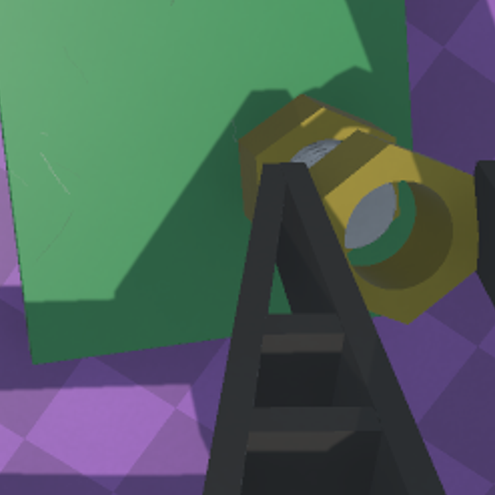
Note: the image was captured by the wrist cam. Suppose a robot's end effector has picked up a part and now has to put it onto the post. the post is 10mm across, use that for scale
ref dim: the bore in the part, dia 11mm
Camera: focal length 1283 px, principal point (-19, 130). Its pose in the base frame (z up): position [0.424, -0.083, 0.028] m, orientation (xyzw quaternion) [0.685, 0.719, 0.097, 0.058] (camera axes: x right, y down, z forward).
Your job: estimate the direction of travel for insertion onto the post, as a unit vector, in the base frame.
[0.00, 0.00, -1.00]
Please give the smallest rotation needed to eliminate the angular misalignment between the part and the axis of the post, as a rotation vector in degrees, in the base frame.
[3, 3, 0]
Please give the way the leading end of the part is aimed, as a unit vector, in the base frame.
[0.05, -0.05, -1.00]
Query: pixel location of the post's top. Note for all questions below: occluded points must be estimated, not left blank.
(353, 206)
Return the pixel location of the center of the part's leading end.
(364, 215)
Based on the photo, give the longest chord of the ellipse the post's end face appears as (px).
90 px
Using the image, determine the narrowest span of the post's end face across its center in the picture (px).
83 px
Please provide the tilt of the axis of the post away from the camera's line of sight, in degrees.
25 degrees
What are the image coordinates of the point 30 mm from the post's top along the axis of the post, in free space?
(470, 305)
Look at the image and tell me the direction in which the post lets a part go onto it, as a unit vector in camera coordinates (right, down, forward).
[-0.05, -0.22, 0.97]
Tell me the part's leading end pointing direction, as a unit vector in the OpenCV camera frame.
[-0.10, -0.17, 0.98]
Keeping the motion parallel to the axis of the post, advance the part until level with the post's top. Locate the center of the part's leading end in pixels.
(351, 204)
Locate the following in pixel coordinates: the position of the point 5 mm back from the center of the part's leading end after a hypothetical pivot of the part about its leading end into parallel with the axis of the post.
(381, 229)
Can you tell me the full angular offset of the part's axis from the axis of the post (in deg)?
4 degrees
